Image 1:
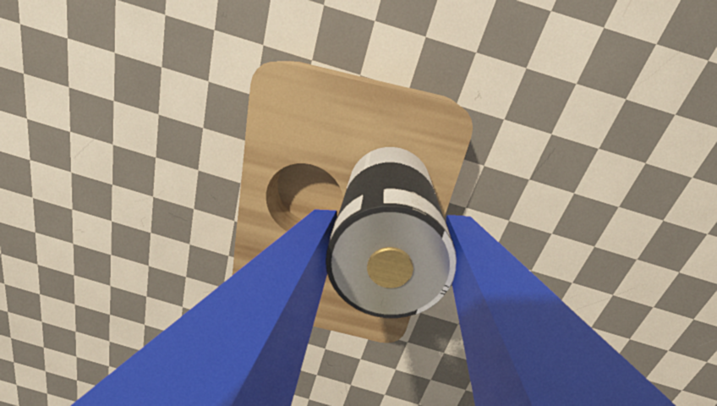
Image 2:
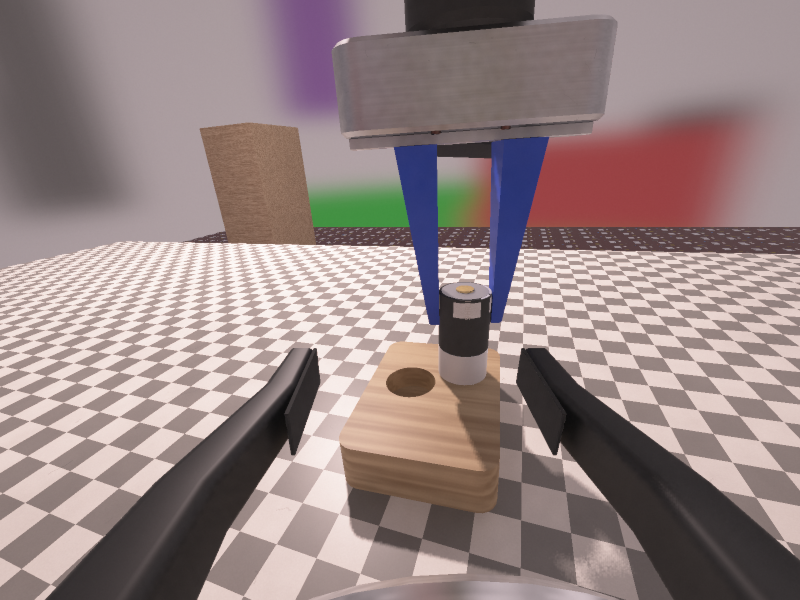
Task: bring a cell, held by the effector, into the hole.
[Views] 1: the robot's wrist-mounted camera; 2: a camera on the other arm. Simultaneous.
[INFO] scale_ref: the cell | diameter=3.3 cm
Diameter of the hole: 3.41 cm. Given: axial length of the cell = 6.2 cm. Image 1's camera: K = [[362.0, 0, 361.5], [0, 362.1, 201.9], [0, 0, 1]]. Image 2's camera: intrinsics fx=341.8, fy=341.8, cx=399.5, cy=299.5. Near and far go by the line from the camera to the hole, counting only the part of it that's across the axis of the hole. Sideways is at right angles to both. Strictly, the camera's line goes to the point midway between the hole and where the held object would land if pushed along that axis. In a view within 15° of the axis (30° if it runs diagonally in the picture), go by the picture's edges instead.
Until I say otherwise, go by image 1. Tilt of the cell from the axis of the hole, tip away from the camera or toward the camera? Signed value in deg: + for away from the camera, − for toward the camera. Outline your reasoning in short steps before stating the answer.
Tip at (389,186)
50 mm back along its center line: (389,245)
If it were straight, that would be at (385,244)
The difference has a component of 0.1 px toward the camera
At about 3.21 px/mm, that's 0.1 / 3.21 = 0.0 mm
Its rear end leans asin(0.0 / 50) = 0° that way
=> 0

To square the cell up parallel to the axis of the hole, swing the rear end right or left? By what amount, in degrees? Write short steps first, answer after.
Tip at (389,186)
50 mm back along its center line: (389,245)
If it were straight, that would be at (385,244)
The difference has a component of 4.2 px right
At about 3.55 px/mm, that's 4.2 / 3.55 = 1.2 mm
Its rear end leans asin(1.2 / 50) = 1° that way, so its tip points left
=> left, 1 degree

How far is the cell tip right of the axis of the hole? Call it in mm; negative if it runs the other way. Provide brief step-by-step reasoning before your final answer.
Tip at (389,186), hole at (304,201)
Gap along the axis ≈ 1.4 mm
Pushed straight in, it lands at (389,185)
Its miss has a component of 73.5 px right
Scale that way ≈ 2.38 px/mm
Offset = 73.5 / 2.38 = 30.9 mm
=> 30.9

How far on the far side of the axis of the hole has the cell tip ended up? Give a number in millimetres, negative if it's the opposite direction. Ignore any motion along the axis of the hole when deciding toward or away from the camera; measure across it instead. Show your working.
Image 1: tip at (389,186), hole at (304,201)
Image 2: tip at (462,371), hole at (410,381)
Let g be the gap along the axis, d the offset away from image 1's camera, and s the offset to the right in image 1
s ≈ 30.8 mm
In image 1 it looks -23.9 mm out along the axis: 0.43 g + 0.88 d - 0.21 s = -23.9
In image 2 it looks 5.0 mm out along the axis: 0.81 g - 0.54 d - 0.23 s = 5.0
Solving: g = 1.3 mm, d = -20.4 mm
=> -20.4
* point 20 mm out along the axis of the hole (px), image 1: (292,220)
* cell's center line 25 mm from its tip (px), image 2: (463,340)
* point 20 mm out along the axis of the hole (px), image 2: (409,356)
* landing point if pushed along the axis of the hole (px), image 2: (462,372)

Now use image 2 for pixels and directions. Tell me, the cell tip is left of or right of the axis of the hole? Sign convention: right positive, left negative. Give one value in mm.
35.8
